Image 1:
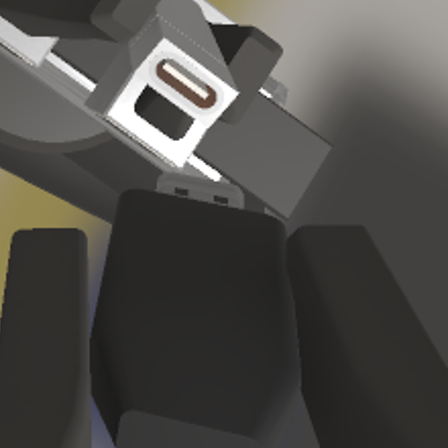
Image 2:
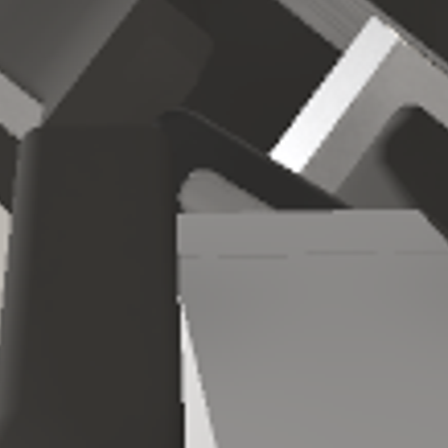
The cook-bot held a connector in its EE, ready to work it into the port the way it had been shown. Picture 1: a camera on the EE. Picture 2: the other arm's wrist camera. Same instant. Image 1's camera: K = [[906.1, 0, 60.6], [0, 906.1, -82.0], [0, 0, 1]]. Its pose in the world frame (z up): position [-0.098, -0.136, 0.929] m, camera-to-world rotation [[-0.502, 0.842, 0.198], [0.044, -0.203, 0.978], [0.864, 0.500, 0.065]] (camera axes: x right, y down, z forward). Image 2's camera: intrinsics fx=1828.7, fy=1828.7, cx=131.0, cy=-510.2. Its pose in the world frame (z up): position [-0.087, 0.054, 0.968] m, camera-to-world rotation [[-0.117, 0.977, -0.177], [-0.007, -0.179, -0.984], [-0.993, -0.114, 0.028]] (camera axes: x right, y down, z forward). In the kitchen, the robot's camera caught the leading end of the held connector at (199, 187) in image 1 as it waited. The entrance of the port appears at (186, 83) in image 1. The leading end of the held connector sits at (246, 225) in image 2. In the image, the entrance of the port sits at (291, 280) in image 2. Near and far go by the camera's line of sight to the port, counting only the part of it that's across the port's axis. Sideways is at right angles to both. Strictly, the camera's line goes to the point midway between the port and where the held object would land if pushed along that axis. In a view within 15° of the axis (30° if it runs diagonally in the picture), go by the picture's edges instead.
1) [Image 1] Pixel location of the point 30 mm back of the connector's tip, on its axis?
(187, 442)

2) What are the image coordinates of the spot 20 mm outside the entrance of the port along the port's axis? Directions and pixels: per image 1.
(212, 165)

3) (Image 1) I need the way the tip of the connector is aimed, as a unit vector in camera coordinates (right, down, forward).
[0.17, -0.28, 0.94]

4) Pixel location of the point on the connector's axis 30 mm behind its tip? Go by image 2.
(247, 199)

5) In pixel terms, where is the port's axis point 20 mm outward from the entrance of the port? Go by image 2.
(247, 189)

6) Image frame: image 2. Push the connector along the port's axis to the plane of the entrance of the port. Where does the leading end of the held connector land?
(293, 331)

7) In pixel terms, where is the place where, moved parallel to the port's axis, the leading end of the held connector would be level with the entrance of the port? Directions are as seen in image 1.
(174, 96)

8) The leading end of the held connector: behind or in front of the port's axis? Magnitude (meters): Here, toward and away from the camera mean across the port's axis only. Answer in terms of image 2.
behind, 0.0020 m

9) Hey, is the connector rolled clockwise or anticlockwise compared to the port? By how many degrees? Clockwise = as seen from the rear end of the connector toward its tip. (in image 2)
anticlockwise, 30.6 degrees

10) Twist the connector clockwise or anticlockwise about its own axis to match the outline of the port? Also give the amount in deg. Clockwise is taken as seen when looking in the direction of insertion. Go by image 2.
clockwise, 30.6 degrees

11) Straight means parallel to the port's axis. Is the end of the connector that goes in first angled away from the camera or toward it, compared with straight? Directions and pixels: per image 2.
toward

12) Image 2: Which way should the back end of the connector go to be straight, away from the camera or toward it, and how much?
Toward the camera, 10.1 degrees.

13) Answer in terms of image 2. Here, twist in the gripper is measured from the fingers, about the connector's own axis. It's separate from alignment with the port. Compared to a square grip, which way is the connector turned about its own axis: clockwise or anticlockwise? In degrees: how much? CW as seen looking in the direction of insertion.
clockwise, 8.3 degrees

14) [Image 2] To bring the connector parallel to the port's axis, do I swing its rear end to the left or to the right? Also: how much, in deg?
left, 1.3 degrees

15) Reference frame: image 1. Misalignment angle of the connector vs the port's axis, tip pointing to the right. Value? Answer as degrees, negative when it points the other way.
10.2

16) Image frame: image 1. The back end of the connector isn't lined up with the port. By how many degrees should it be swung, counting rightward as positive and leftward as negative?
+10.2°
